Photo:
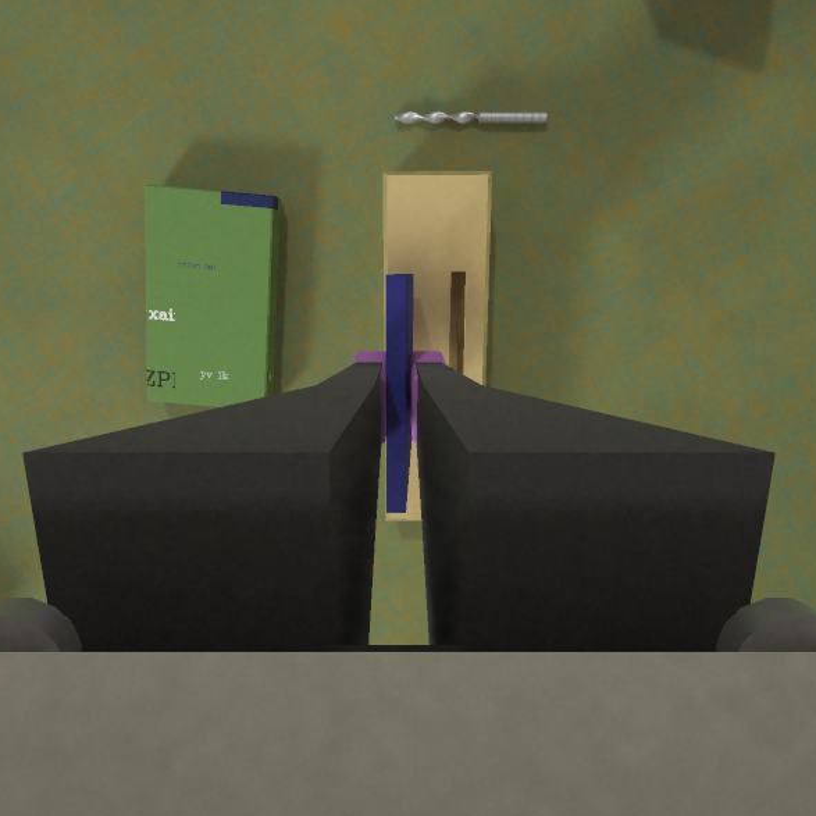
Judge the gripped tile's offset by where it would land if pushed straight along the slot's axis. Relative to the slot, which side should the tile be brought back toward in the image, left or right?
Right
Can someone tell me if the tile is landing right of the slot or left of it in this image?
It's landing left of it.
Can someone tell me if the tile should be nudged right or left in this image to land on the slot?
It should be nudged right.
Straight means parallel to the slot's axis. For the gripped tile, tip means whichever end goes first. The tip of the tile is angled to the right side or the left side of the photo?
It is angled to the right side.
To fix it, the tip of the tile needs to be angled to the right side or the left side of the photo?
It needs to be angled to the left side.
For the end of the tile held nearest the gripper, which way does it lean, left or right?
left
